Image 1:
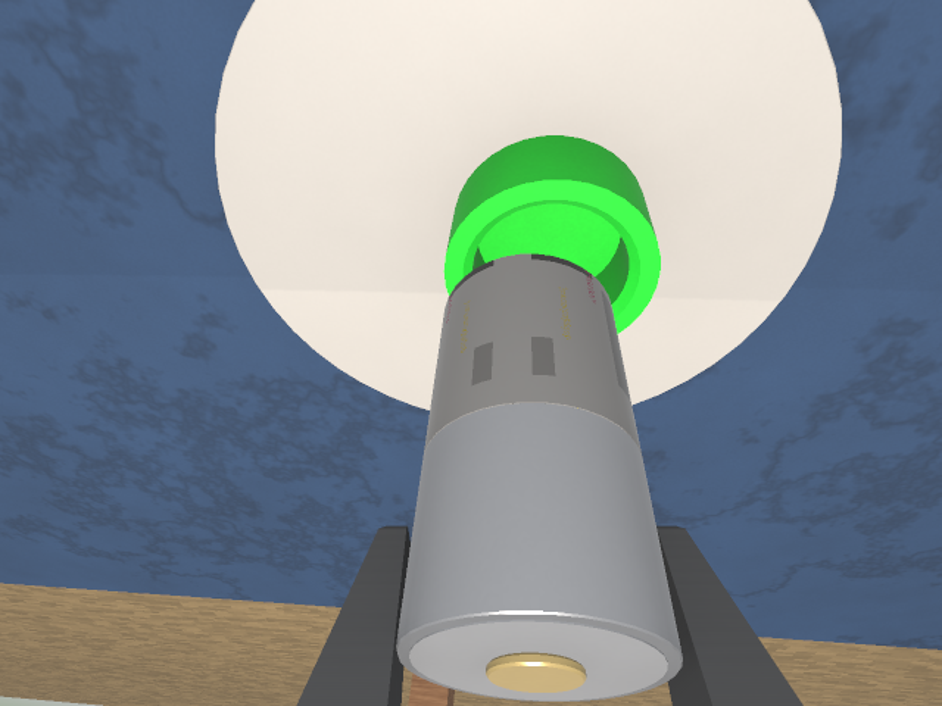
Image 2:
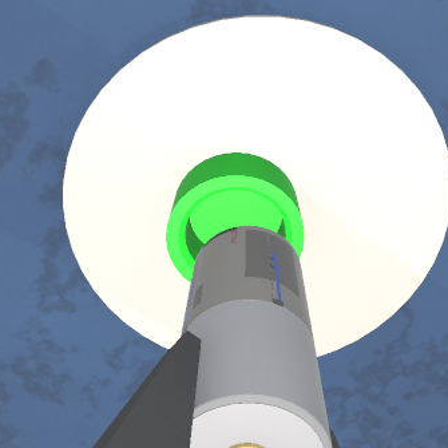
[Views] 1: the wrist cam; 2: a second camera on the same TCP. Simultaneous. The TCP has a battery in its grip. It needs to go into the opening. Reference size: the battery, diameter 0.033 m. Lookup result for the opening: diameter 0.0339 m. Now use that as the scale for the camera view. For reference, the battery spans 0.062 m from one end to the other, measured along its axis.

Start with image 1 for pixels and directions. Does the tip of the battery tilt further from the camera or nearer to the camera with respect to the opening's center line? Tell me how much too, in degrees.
0.0°
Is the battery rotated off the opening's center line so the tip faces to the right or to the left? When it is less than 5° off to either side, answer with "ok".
ok
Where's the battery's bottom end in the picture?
(526, 322)
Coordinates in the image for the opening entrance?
(549, 279)
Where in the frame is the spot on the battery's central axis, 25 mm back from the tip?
(529, 423)
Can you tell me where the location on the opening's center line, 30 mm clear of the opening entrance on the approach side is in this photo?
(554, 381)
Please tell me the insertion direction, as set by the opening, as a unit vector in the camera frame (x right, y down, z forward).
[0.08, -0.70, 0.71]
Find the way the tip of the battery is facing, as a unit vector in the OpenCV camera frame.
[0.06, -0.70, 0.71]
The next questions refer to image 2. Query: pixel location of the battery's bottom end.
(247, 272)
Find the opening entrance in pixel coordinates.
(235, 238)
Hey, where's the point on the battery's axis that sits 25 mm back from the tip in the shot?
(247, 330)
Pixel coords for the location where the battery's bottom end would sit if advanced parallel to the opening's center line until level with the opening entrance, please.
(247, 246)
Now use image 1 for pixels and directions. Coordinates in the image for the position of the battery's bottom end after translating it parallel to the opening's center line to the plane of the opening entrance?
(527, 278)
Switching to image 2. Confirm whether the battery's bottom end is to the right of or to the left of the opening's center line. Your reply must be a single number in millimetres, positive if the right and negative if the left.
3.8
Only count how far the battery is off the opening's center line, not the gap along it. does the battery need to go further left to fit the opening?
yes
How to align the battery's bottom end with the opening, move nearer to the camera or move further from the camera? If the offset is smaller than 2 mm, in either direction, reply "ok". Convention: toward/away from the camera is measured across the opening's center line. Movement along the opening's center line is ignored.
Nearer
